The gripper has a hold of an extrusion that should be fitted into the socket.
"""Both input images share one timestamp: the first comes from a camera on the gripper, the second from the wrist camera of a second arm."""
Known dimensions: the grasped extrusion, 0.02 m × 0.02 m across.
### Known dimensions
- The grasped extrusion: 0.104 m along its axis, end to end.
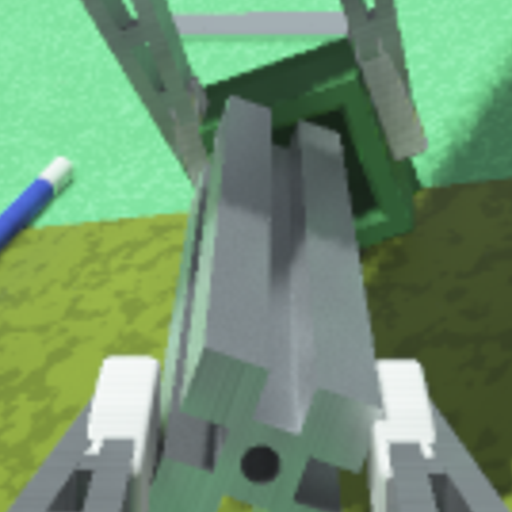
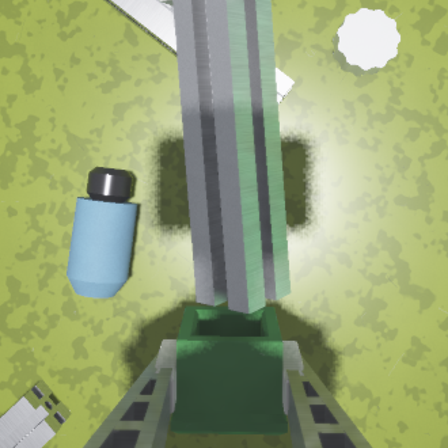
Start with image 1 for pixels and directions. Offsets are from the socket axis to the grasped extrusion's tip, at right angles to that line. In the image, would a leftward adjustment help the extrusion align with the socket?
No
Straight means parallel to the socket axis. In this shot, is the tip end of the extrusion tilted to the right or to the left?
It's tilted to the left.
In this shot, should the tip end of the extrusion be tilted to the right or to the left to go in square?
It should be tilted to the right.
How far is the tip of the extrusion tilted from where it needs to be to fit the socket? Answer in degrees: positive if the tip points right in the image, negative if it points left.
-4°
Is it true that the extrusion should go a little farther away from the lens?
Yes
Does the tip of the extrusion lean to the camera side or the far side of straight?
It leans to the far side, by 3°.
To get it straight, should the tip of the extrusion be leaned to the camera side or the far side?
Lean it 3° to the camera side.
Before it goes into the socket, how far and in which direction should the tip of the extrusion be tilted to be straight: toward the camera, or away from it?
3° toward the camera
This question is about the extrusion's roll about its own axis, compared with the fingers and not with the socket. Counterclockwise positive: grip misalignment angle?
-19°
